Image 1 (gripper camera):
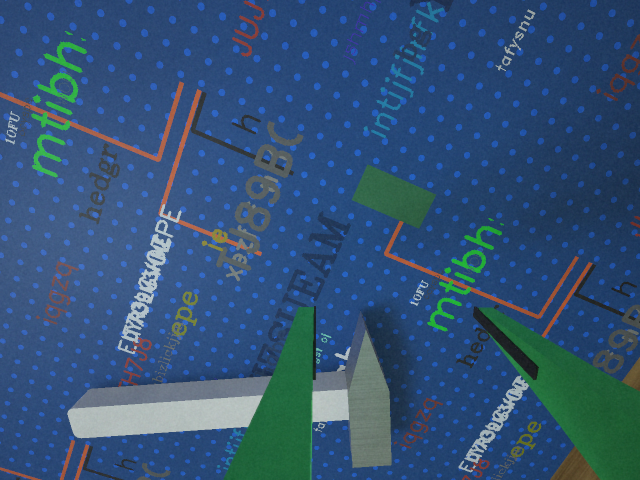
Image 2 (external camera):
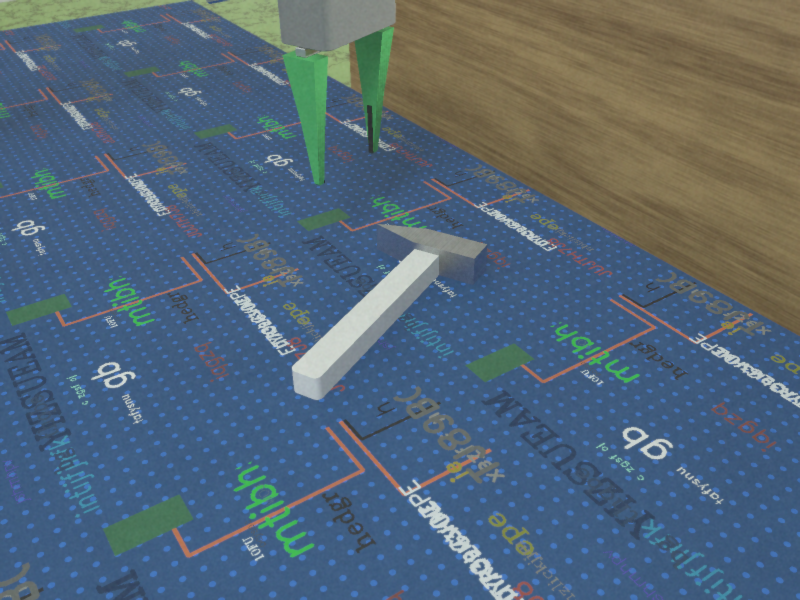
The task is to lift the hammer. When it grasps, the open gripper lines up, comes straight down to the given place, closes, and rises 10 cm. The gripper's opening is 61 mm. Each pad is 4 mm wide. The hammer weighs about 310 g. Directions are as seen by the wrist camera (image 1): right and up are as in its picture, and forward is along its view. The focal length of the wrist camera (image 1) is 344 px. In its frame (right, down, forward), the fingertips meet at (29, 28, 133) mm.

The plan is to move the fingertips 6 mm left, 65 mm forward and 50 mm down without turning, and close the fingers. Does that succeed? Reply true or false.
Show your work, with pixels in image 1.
Open fingertips: (307, 374) and (413, 374)
Their height above the table: 10 mm
Way in: clear.
The fingers overlap it by 13 mm from their tips.
Width at the pads: 21 mm
Once gripped, the pads press on it about 10° from head-on.
Weight: about 310 g
Center of mass: (350, 401), 19 mm horizontally from the middle of where it's gripped
The pads can hold that.
Answer: true
